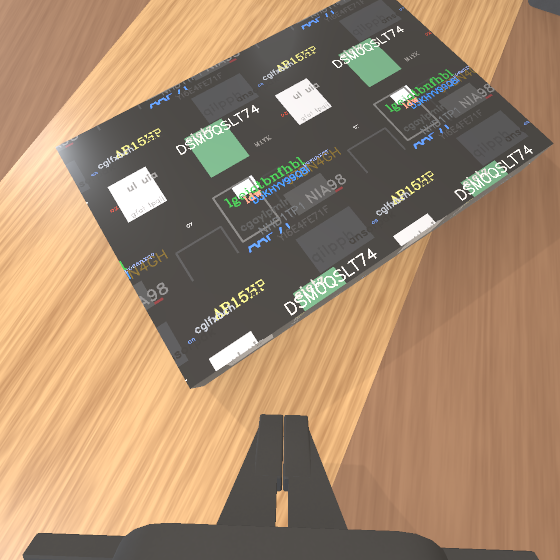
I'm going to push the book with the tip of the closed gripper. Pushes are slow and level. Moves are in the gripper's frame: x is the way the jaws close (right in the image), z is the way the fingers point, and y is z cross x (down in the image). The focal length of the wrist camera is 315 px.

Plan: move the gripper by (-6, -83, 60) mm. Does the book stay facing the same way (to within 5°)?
No.

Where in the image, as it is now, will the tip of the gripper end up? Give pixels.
(275, 203)

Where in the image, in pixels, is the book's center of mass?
(300, 159)
